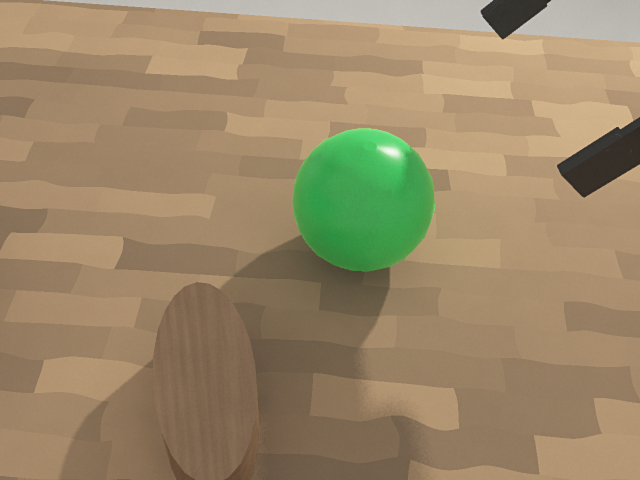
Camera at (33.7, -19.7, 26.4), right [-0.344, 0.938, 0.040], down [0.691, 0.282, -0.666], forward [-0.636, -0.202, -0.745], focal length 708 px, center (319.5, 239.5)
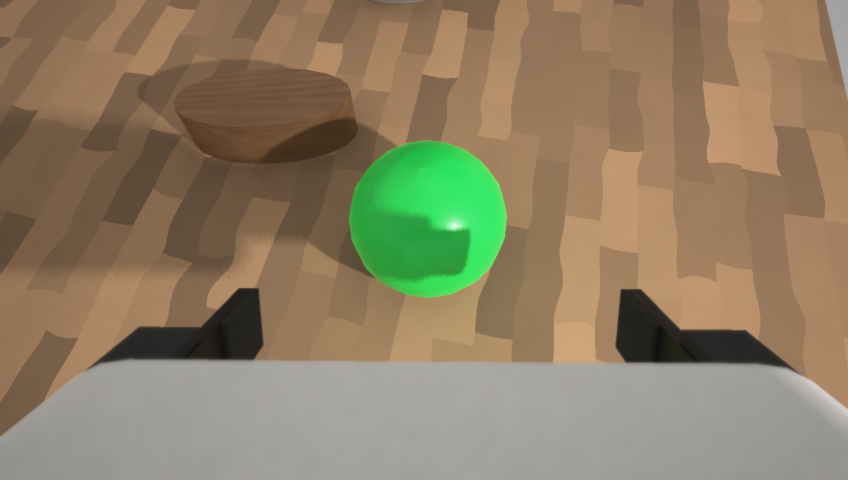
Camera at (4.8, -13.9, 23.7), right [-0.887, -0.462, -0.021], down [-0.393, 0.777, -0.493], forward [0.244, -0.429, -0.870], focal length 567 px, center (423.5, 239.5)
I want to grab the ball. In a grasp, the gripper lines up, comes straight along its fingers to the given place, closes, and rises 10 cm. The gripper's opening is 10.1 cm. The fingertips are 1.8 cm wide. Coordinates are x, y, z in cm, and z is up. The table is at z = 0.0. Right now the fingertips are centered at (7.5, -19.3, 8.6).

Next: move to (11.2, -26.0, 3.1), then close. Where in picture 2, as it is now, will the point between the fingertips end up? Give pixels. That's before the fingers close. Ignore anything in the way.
(431, 200)

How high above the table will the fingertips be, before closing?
3.1 cm

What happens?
It's held firmly, and lifts cleanly.

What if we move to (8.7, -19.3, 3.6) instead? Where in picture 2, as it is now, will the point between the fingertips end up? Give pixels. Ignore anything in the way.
(409, 355)

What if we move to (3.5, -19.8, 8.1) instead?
(574, 372)

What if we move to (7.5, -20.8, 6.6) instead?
(457, 303)

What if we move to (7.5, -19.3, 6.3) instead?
(438, 344)

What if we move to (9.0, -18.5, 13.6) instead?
(356, 228)

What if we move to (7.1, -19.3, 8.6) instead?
(453, 324)

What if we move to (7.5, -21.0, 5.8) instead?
(460, 307)
